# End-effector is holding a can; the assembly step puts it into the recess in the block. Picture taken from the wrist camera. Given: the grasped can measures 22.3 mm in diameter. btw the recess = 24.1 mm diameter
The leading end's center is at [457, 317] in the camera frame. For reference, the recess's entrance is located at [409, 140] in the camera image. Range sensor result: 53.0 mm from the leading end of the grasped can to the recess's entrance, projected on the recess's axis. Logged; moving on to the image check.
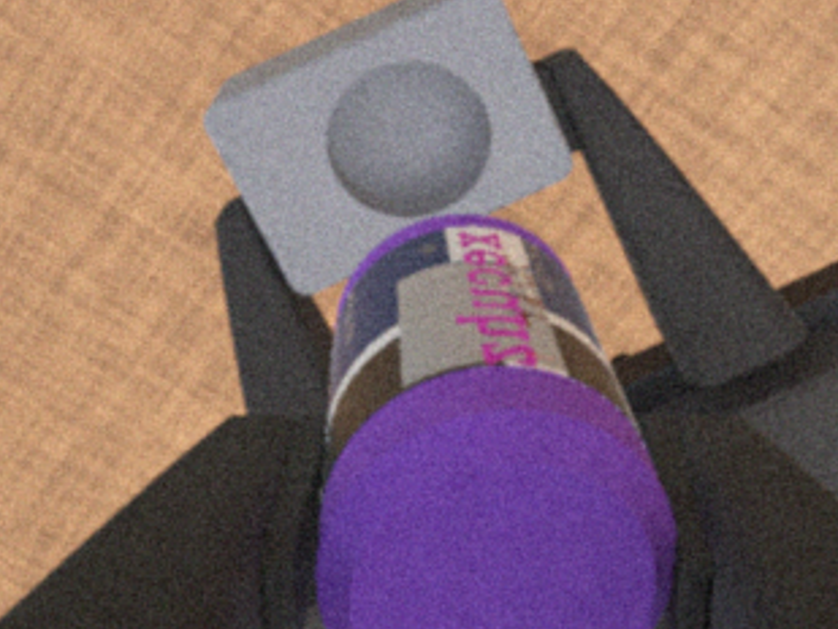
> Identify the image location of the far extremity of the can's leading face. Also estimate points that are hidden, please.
[469, 403]
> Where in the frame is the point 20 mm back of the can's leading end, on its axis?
[480, 453]
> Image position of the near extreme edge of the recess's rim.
[398, 61]
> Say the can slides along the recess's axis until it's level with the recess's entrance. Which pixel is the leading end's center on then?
[427, 137]
